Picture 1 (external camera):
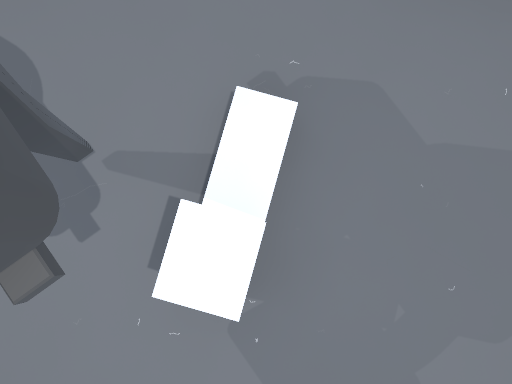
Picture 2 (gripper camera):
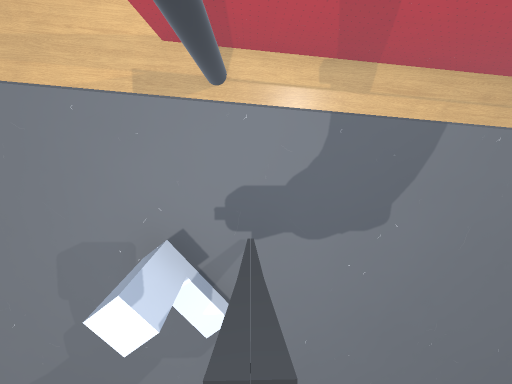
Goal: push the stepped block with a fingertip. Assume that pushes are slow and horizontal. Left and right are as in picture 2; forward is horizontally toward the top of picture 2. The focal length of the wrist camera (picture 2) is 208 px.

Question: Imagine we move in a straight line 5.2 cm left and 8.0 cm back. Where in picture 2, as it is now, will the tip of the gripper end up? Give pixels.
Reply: [192, 324]

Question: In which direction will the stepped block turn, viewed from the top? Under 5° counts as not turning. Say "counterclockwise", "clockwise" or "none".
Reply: clockwise
